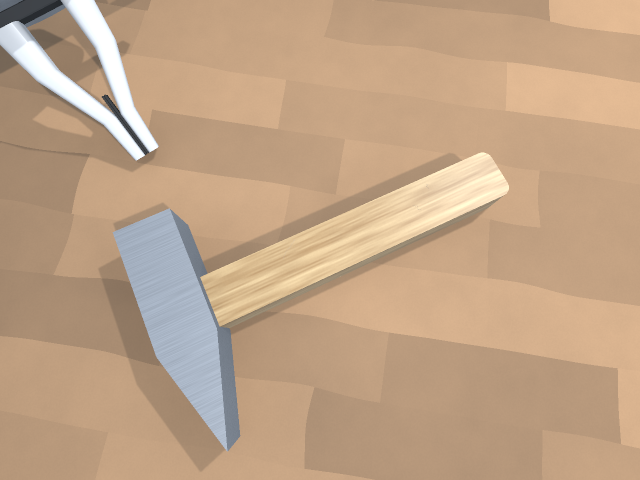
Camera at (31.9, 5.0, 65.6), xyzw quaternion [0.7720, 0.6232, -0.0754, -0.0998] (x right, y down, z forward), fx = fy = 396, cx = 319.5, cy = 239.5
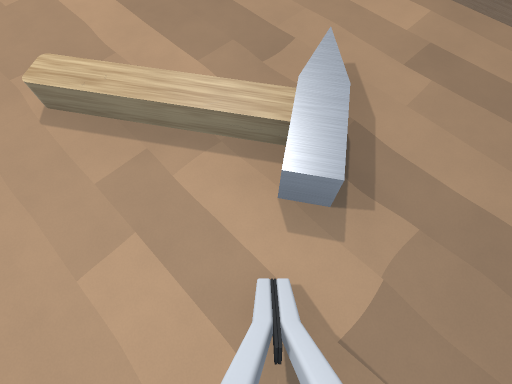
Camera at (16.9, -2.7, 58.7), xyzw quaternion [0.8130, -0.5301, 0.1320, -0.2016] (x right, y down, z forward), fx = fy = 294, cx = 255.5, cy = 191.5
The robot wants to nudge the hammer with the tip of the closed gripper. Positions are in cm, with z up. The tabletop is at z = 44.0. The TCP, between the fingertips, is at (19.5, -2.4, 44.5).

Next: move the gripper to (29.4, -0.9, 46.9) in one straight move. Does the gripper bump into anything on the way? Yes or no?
Yes

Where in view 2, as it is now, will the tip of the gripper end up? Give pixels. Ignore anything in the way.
(317, 96)

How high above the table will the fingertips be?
2.9 cm
